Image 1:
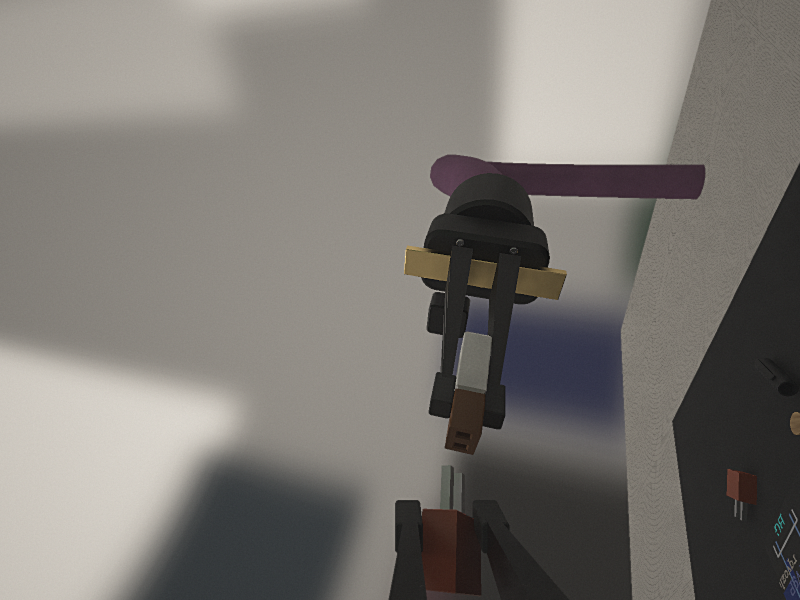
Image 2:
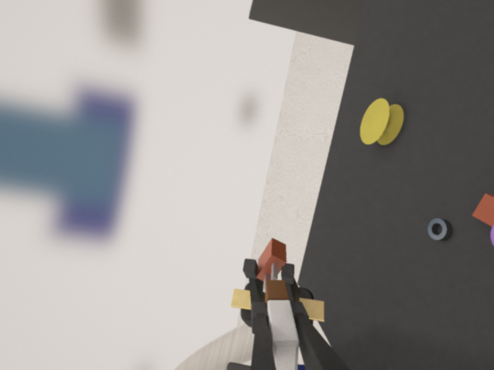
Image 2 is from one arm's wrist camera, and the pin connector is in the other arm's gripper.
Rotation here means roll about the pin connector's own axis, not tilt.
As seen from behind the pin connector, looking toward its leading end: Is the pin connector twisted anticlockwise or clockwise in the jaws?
anticlockwise
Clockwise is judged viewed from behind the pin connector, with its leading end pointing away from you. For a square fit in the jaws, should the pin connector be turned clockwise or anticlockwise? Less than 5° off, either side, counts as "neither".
clockwise
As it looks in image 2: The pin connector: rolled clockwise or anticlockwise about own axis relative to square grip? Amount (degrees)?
28° clockwise
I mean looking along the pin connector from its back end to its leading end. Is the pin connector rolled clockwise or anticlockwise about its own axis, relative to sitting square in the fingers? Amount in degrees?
28° anticlockwise
